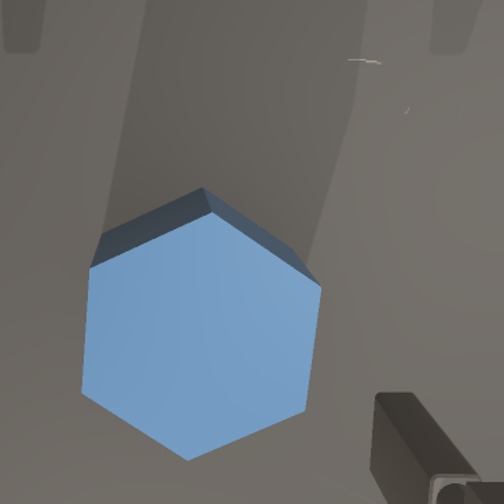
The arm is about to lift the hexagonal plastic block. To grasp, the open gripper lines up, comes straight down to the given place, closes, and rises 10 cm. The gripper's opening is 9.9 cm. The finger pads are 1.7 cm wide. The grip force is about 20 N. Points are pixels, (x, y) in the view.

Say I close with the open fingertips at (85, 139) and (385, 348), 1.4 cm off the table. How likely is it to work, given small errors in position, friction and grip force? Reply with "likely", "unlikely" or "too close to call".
too close to call
